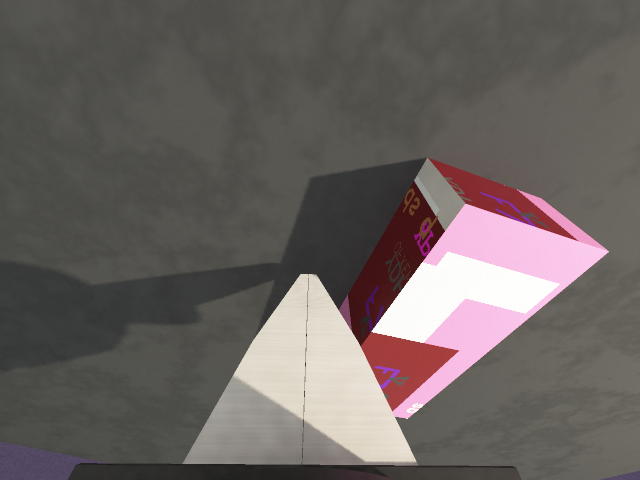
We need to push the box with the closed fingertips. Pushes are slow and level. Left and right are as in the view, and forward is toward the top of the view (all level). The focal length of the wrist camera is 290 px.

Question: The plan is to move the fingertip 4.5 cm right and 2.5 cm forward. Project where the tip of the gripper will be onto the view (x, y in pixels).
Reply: [423, 231]

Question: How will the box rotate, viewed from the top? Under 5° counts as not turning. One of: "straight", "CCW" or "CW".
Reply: CW

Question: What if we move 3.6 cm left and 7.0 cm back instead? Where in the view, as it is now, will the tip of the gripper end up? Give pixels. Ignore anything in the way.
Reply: [249, 365]

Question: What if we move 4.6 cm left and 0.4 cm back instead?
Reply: [204, 285]
